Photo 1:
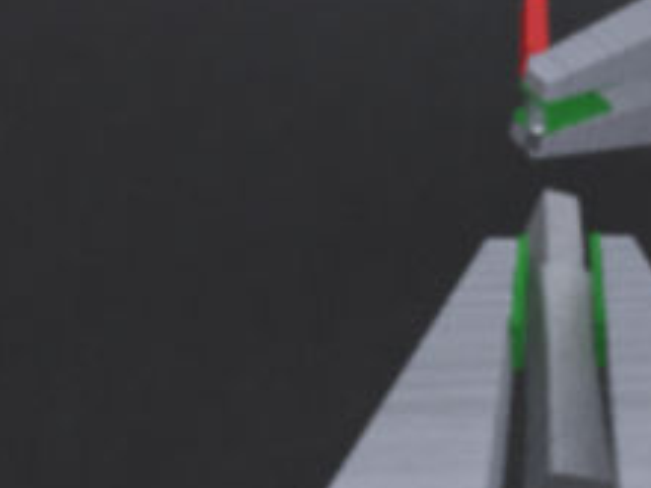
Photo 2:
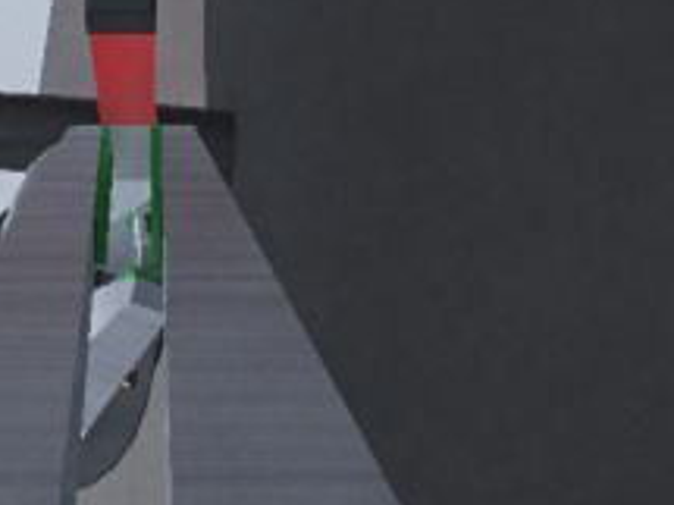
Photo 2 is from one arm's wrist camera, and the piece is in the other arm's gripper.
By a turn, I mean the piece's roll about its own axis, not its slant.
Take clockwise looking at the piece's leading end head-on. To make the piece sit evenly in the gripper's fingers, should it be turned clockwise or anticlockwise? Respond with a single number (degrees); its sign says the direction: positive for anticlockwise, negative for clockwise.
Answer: -23
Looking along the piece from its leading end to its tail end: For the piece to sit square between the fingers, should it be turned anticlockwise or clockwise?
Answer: clockwise
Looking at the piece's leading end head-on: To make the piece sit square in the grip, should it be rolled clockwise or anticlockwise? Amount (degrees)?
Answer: 23 deg clockwise
